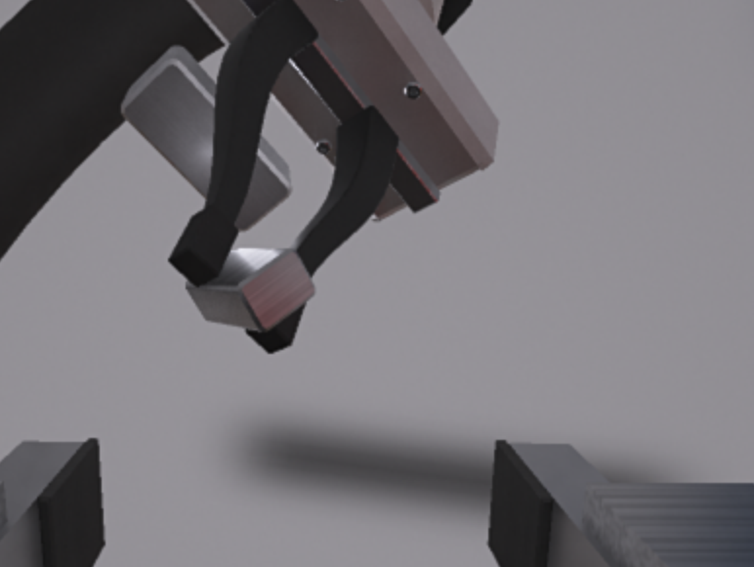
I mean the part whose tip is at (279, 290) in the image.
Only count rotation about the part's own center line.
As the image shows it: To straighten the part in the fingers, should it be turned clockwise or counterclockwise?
counterclockwise
